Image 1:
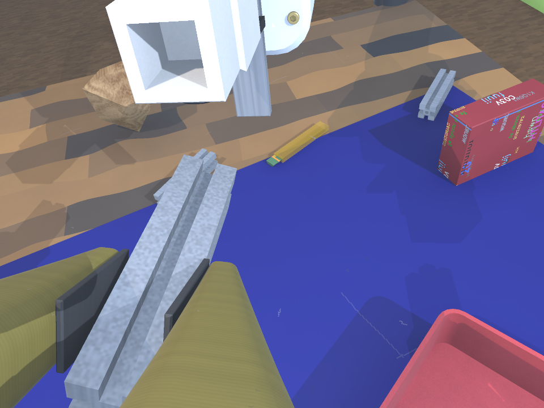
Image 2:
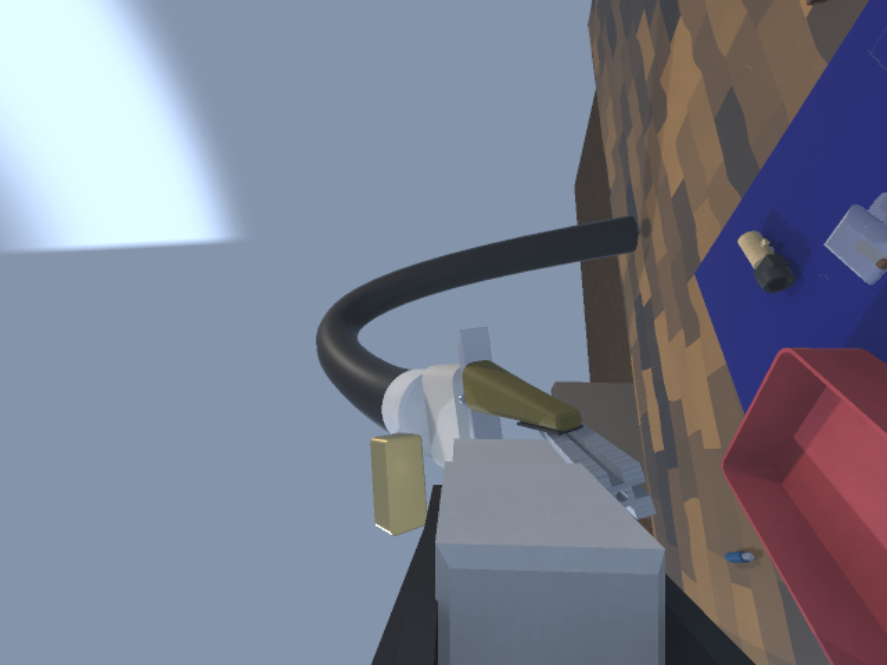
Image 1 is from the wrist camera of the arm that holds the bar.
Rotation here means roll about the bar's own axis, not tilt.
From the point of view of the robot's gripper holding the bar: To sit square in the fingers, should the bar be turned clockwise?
No
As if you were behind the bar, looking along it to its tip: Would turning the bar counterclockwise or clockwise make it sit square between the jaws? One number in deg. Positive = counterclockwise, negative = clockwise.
10
